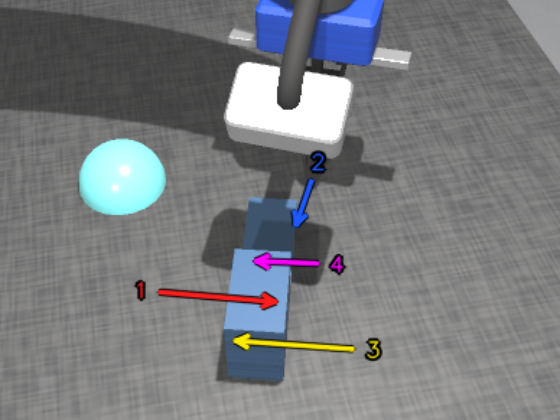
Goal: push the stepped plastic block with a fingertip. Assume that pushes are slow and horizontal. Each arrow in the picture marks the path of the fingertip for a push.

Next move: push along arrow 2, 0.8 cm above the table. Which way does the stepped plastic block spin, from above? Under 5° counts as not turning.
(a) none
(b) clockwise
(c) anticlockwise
a
